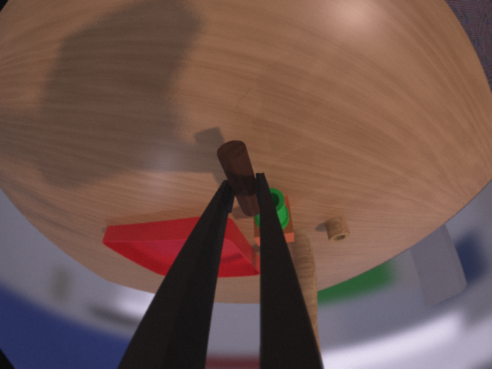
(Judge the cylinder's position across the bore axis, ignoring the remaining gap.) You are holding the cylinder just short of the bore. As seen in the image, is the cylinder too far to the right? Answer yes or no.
No

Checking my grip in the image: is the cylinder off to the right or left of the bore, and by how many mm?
Left, 10.4 mm

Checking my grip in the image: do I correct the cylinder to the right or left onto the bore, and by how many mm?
Right, 10.4 mm

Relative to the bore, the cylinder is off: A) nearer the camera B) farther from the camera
A
